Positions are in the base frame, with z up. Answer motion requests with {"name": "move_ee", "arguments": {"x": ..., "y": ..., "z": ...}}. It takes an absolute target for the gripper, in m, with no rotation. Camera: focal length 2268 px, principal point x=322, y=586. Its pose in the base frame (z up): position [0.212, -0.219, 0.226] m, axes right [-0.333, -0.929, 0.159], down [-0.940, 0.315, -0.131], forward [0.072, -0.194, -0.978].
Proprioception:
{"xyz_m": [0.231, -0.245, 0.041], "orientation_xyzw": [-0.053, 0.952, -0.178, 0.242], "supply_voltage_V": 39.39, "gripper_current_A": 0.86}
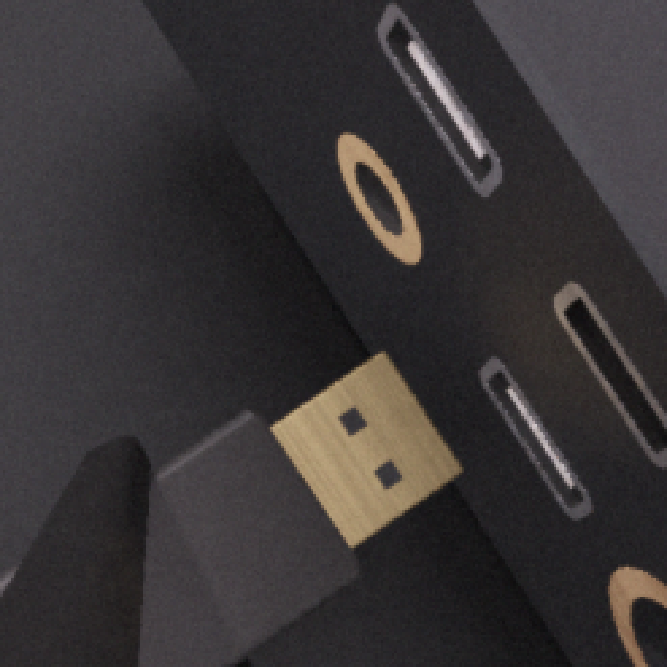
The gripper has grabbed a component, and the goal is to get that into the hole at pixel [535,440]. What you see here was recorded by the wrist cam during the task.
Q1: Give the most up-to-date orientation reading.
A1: [-0.053, 0.952, -0.178, 0.242]
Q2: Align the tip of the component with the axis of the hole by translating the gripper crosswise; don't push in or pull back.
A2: {"name": "move_ee", "arguments": {"x": 0.224, "y": -0.247, "z": 0.047}}
